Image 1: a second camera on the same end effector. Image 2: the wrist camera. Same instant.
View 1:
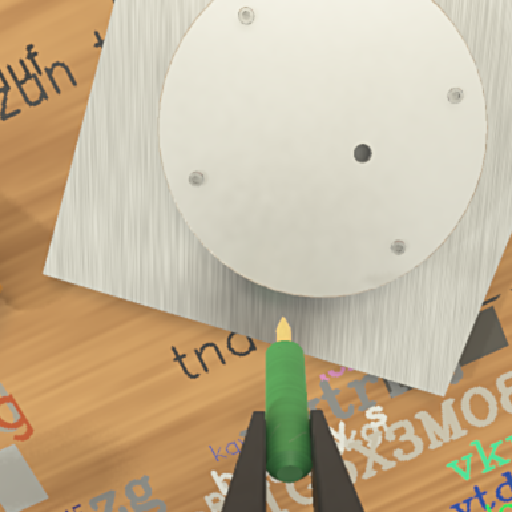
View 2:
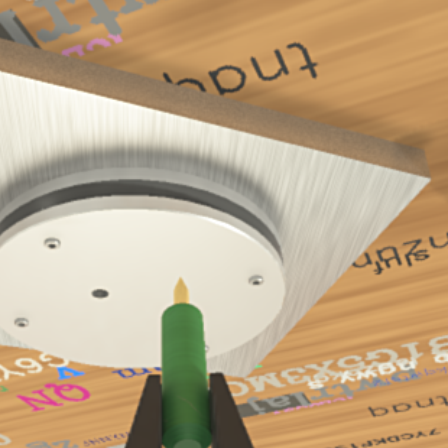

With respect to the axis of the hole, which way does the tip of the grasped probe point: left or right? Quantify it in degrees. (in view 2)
1° right
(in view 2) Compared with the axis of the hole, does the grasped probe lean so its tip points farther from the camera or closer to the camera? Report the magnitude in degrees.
20° farther
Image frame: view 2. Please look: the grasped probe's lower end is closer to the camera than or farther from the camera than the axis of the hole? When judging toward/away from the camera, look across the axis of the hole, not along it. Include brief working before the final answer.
Tip at [180, 277], hole at [100, 293]
Gap along the axis ≈ 19.8 mm
Pushed straight in, it lands at [179, 208]
Its miss has a component of 86.0 px closer to the camera
Scale that way ≈ 2.2 px/mm
Offset = 86.0 / 2.2 = 39.1 mm
So: closer
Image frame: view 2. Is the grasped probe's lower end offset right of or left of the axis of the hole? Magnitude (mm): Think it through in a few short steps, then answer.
Tip at [180, 277], hole at [100, 293]
Gap along the axis ≈ 19.8 mm
Pushed straight in, it lands at [179, 208]
Its miss has a component of 77.2 px right
Scale that way ≈ 3.9 px/mm
Offset = 77.2 / 3.9 = 19.8 mm
So: 19.8 mm right
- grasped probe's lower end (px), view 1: [283, 317]
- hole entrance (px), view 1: [362, 153]
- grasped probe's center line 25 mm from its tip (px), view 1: [285, 385]
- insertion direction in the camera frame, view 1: [-0.09, -0.27, 0.96]
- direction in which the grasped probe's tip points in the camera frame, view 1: [-0.07, -0.59, 0.81]
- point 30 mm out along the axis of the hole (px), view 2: [95, 393]
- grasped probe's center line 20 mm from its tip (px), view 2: [182, 335]
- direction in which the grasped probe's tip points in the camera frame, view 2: [-0.07, -0.59, 0.81]
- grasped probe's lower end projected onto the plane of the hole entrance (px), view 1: [280, 297]
